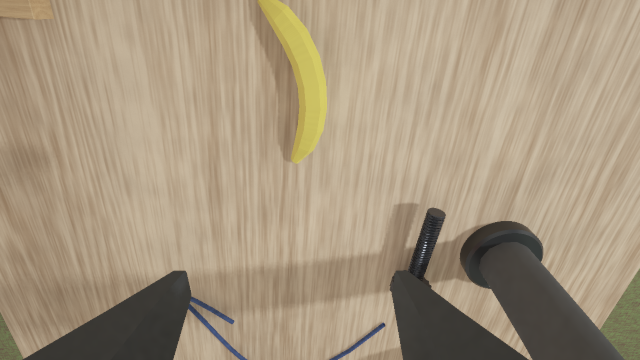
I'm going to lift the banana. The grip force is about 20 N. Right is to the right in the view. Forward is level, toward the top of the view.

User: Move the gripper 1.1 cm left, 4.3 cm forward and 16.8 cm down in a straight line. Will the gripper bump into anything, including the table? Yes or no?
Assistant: No
